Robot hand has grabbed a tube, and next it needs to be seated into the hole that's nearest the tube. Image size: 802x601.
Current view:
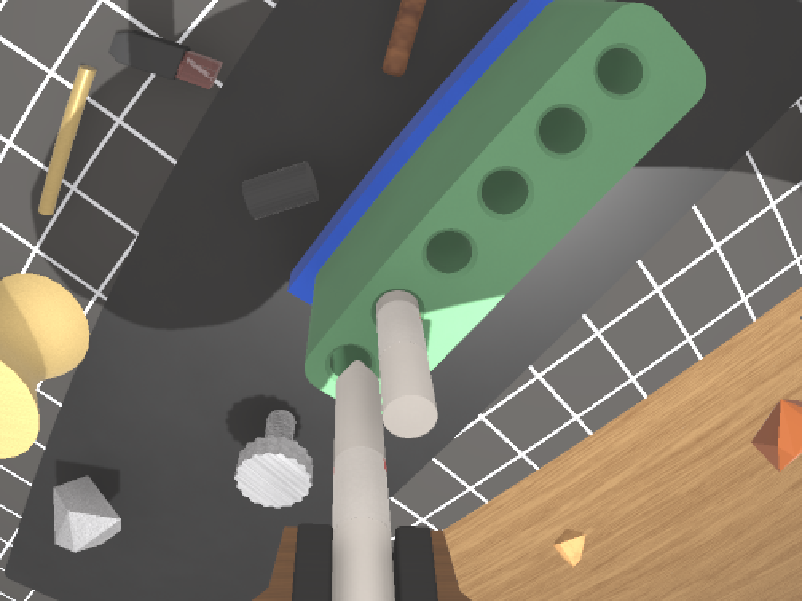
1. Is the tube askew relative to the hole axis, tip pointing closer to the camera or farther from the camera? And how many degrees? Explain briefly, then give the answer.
Tip at (357, 364)
50 mm back along its center line: (359, 466)
If it were straight, that would be at (357, 469)
The difference has a component of 2.1 px closer to the camera
At about 2.74 px/mm, that's 2.1 / 2.74 = 0.8 mm
Its tail end leans asin(0.8 / 50) = 1° that way, so its tip points farther from the camera
Final answer: farther, 1 deg
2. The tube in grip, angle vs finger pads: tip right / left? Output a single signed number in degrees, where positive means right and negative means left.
-1
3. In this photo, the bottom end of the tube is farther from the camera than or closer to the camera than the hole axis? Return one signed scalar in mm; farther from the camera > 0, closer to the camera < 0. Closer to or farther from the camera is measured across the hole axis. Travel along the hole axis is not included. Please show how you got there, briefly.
Tip at (357, 364), hole at (350, 365)
Gap along the axis ≈ 6.6 mm
Pushed straight in, it lands at (357, 354)
Its miss has a component of 11.5 px closer to the camera
Scale that way ≈ 2.45 px/mm
Offset = 11.5 / 2.45 = 4.7 mm
Final answer: -4.7
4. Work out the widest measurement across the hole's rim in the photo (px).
42 px
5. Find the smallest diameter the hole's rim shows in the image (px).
35 px
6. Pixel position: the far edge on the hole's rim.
(350, 382)
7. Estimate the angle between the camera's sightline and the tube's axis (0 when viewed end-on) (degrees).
33 deg
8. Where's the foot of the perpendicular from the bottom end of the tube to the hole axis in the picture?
(350, 376)
